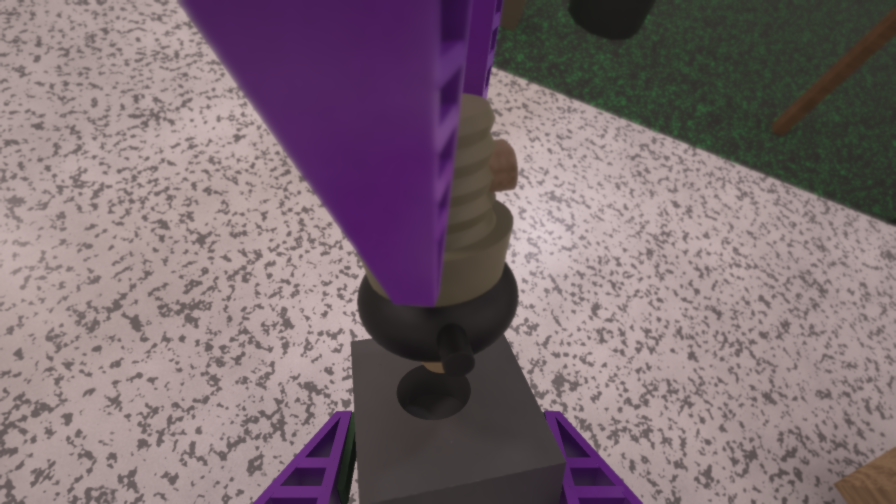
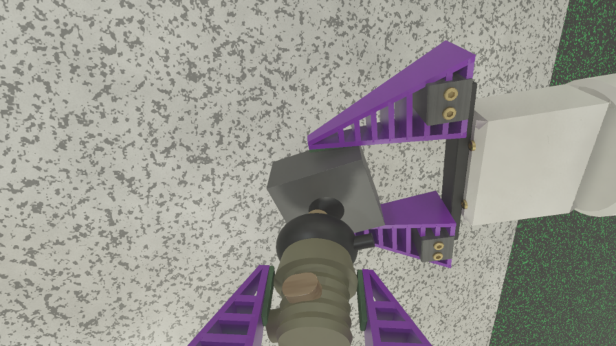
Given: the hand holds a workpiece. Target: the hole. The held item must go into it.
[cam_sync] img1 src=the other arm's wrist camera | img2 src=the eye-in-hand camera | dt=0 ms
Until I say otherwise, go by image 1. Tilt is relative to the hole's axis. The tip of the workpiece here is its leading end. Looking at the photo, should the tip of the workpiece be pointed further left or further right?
It should be pointed further left.

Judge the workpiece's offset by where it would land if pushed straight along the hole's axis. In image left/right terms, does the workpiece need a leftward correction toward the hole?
Yes

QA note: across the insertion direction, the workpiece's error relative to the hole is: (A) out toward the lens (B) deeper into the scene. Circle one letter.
B
